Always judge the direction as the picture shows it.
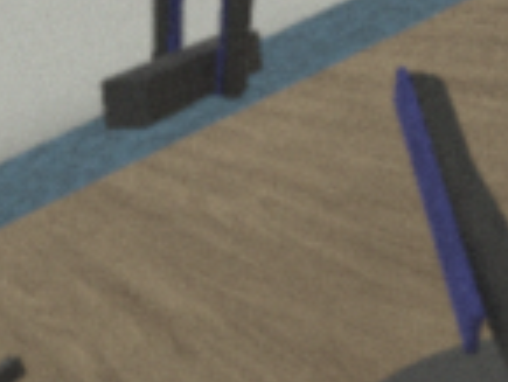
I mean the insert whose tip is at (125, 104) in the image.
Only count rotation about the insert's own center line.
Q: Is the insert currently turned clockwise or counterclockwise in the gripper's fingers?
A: Counterclockwise
